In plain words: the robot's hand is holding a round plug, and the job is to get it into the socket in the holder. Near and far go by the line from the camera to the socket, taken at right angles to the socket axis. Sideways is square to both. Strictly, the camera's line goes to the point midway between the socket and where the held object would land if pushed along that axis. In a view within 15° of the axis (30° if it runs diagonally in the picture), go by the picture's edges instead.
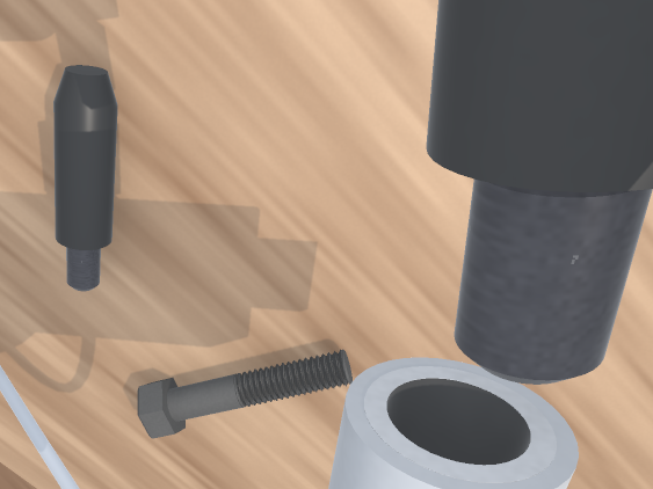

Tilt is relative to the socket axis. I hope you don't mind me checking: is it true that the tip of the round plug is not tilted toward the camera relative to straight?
Yes
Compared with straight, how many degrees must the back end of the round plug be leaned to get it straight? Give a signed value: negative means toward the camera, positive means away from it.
+5°
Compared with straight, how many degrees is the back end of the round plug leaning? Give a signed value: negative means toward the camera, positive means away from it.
-5°
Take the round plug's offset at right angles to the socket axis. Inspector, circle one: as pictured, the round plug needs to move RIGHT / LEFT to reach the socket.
Left
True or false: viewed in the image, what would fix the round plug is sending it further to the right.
False
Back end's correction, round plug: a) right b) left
a
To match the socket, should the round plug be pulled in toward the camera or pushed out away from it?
Pulled in
